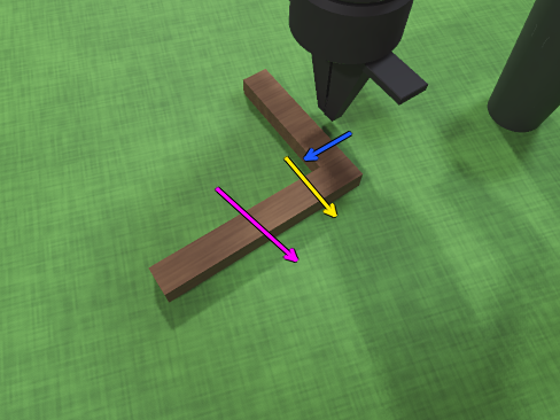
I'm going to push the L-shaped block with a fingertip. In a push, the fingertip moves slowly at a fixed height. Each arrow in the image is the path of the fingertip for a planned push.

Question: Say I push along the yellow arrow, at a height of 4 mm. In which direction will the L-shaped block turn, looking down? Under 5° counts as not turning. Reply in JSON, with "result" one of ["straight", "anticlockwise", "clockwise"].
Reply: {"result": "clockwise"}
